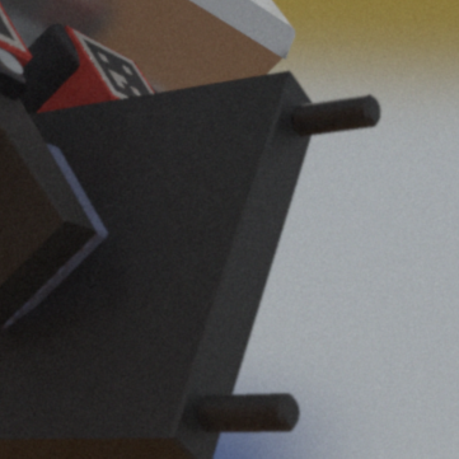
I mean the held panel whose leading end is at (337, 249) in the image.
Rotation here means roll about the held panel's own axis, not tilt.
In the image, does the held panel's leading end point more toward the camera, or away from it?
Toward

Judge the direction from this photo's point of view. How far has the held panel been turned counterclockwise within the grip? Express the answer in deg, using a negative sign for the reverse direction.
-23

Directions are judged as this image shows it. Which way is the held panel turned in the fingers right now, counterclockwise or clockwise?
Clockwise

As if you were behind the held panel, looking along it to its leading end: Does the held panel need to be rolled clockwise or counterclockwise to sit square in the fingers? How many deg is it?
Clockwise, 23°

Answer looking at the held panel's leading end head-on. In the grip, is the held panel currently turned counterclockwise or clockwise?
Clockwise
